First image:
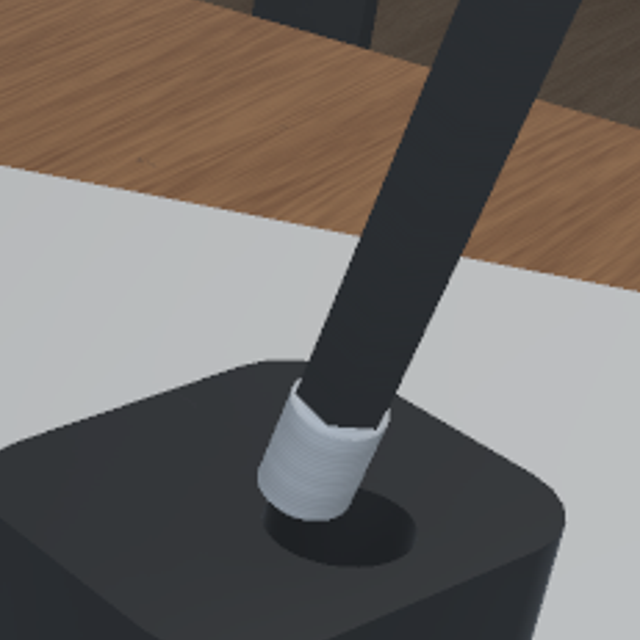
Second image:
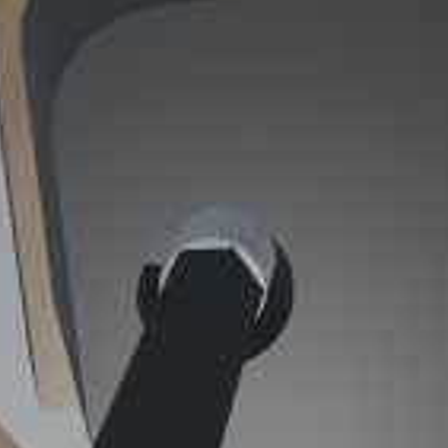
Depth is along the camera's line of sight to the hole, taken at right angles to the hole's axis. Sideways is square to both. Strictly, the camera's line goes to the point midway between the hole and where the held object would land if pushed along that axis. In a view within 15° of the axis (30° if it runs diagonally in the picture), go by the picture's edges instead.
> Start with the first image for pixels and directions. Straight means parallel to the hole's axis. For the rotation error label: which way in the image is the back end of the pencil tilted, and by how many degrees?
Right, 10.3°

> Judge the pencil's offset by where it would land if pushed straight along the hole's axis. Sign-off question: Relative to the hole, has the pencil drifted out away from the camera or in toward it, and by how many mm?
In toward the camera, 3.9 mm

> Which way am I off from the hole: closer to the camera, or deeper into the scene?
Closer to the camera.

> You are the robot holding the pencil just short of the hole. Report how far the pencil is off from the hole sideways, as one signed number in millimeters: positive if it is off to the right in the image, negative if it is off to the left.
-4.2 mm

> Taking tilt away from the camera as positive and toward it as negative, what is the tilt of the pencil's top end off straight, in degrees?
-10.8°

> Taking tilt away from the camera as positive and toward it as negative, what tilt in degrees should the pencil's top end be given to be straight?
+10.8°

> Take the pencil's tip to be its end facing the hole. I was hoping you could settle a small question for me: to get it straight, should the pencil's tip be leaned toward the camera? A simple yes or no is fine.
Yes
